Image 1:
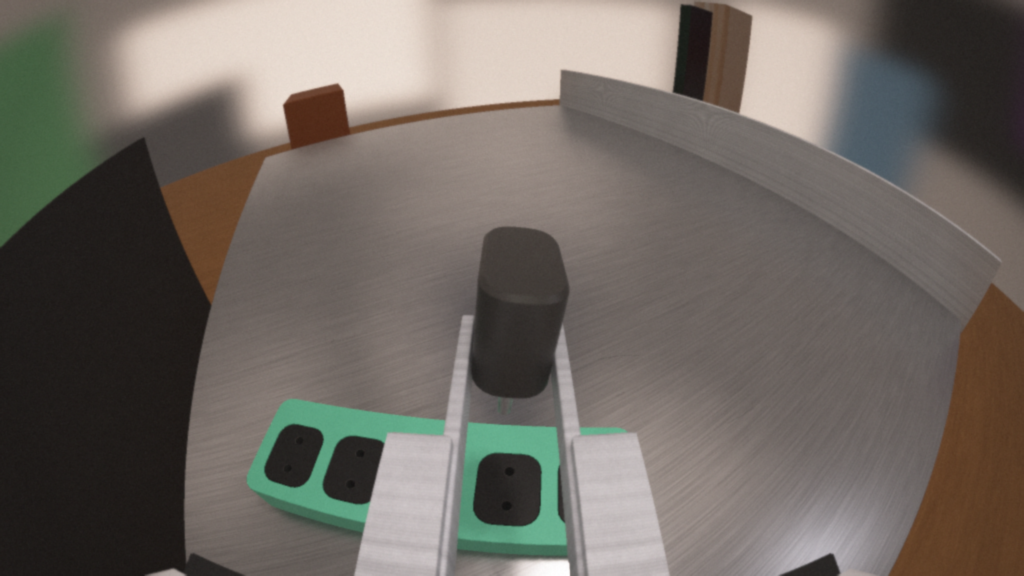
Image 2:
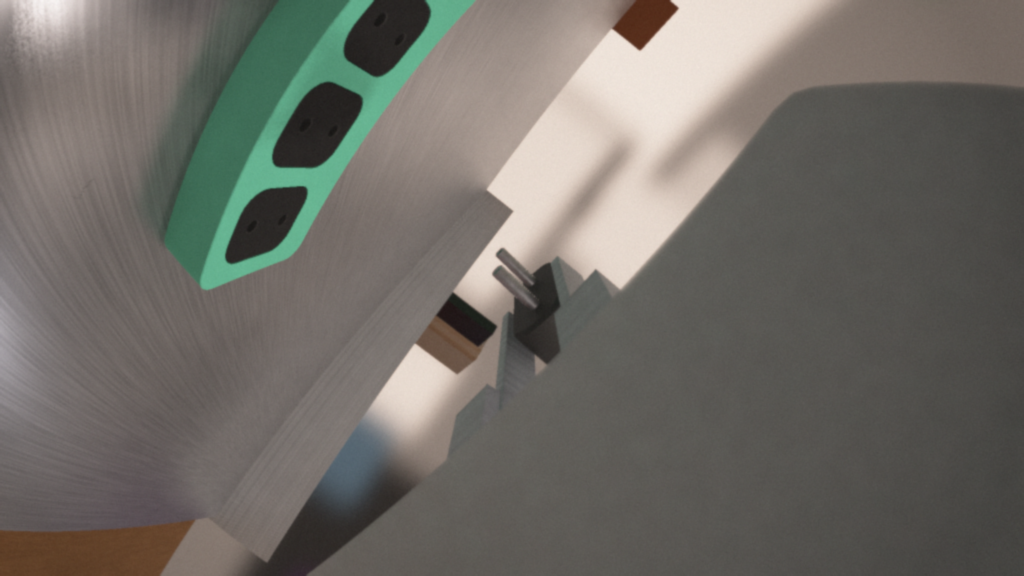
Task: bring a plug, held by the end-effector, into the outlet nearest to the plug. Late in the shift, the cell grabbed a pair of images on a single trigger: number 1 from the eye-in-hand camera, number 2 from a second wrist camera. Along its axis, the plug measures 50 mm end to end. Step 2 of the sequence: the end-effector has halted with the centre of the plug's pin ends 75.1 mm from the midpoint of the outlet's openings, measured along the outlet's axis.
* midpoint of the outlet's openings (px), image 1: [508, 488]
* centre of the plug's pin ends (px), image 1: [504, 389]
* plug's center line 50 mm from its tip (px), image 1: [523, 257]
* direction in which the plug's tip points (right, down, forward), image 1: [-0.11, 0.84, 0.52]
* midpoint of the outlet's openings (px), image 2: [320, 128]
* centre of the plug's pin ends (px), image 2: [497, 259]
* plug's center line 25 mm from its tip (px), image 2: [549, 308]
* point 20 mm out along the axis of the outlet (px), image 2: [361, 160]
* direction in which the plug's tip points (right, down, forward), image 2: [-0.71, -0.66, -0.26]
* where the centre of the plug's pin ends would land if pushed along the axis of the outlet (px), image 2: [329, 128]
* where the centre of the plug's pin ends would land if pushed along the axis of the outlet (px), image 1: [507, 478]
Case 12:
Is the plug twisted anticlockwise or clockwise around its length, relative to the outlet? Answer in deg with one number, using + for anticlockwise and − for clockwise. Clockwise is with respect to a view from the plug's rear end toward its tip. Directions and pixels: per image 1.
4
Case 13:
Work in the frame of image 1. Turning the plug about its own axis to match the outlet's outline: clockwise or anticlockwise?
clockwise
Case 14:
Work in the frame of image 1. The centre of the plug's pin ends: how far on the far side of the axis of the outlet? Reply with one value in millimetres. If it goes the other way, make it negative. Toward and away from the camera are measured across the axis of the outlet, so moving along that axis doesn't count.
5.2
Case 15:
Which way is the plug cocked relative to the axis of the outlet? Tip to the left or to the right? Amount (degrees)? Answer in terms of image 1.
left, 7°
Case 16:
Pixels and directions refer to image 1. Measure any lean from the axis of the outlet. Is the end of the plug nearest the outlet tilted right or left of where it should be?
left
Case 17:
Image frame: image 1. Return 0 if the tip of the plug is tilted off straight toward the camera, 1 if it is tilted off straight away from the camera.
0
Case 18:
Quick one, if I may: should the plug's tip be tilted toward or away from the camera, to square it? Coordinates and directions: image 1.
Away
